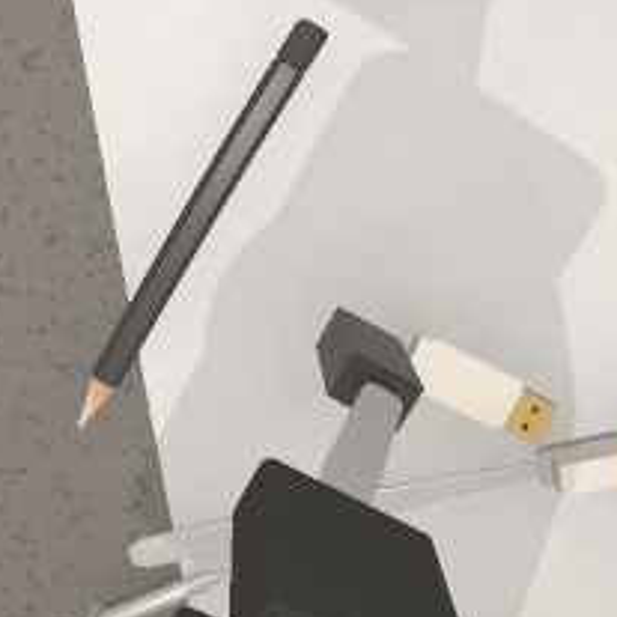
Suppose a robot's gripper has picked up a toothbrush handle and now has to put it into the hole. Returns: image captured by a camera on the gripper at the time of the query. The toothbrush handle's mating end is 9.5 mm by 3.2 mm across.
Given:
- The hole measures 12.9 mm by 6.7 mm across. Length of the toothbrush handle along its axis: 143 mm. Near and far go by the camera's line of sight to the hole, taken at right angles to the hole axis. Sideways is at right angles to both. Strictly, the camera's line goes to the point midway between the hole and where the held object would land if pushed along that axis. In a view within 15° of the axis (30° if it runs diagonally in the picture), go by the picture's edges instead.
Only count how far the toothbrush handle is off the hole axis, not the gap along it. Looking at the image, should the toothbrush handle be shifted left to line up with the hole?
Yes

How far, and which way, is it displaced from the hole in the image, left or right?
1.6 mm right

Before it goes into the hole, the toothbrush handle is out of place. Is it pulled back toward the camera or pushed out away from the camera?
Pulled back

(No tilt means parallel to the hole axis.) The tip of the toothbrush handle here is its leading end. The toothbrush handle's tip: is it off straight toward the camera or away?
Away, by 10°.

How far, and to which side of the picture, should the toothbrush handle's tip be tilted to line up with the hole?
10° to the left

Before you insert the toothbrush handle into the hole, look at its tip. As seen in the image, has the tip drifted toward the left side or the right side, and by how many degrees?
The right side, 10 degrees

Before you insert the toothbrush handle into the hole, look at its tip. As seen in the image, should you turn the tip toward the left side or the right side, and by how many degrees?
The left side, 10 degrees
